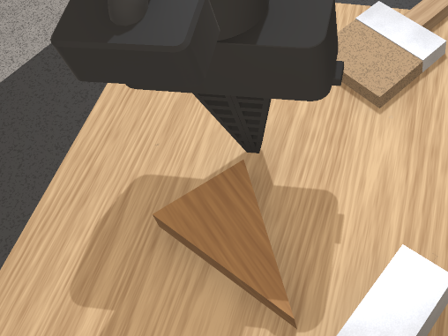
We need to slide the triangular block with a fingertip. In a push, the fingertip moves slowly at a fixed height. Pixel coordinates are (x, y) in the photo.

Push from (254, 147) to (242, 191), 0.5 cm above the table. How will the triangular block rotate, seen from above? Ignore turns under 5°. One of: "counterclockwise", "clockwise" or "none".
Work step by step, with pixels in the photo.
In the photo, it goes mostly down.
The center of mass is at (230, 231).
The push's line passes through the center of mass.
Pushing down, through the center of mass, slides it with almost no turn.
Answer: none
